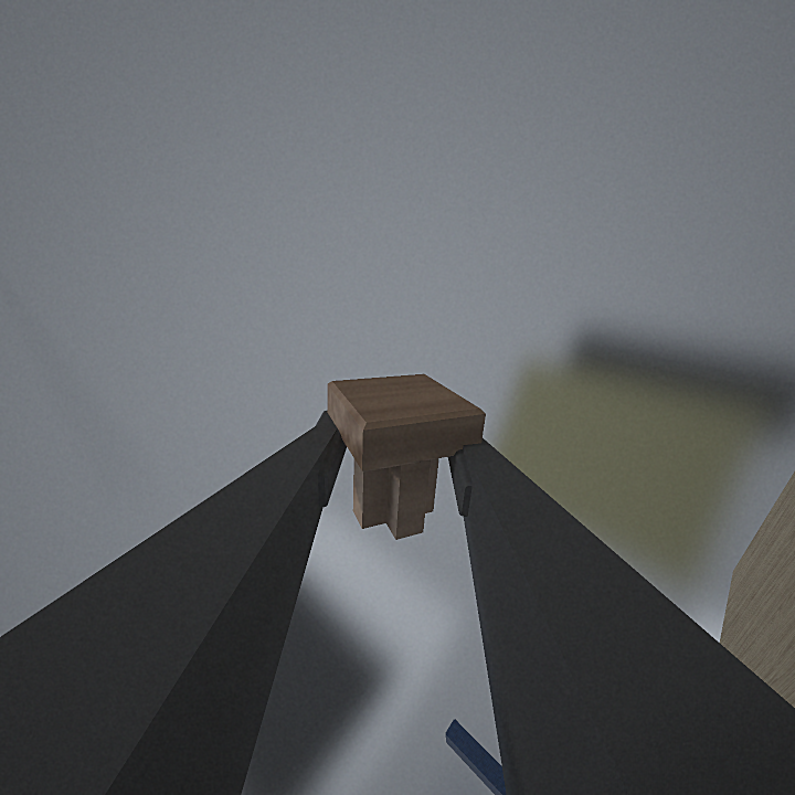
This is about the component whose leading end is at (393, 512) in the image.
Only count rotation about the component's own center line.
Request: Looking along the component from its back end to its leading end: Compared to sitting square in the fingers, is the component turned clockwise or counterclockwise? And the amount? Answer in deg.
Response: Counterclockwise, 25 degrees

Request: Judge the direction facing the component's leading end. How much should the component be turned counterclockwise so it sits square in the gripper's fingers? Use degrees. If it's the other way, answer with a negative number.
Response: 25

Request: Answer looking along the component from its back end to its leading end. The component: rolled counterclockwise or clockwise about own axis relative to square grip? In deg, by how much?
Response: Counterclockwise, 25 degrees

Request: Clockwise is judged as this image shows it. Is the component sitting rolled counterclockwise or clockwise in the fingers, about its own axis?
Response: Counterclockwise
